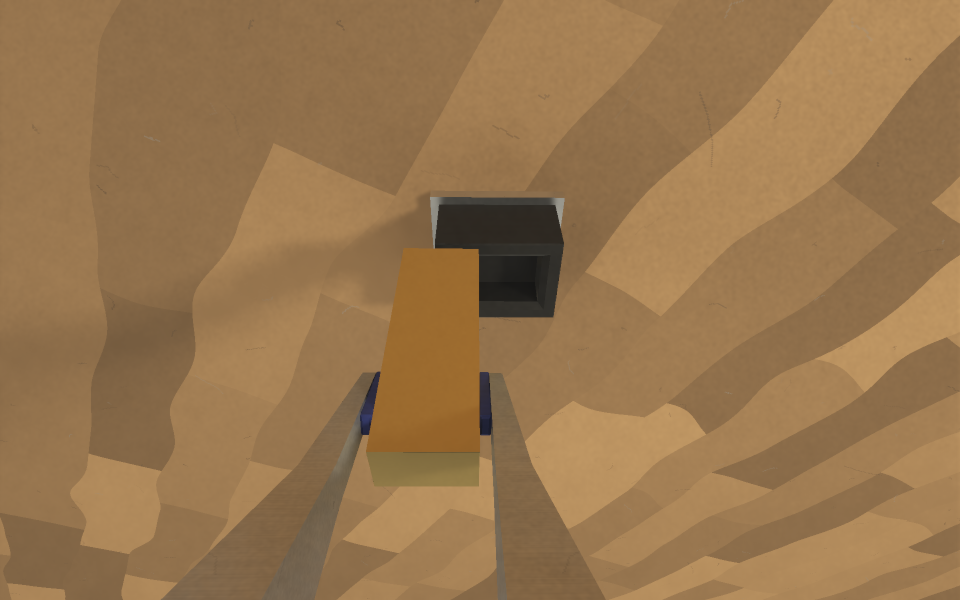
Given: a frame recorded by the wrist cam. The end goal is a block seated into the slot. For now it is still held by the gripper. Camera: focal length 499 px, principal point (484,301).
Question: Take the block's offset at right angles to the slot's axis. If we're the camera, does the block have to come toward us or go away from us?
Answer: away from us
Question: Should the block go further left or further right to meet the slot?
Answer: right
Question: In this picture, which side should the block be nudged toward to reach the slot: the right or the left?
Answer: It should be nudged toward the right.
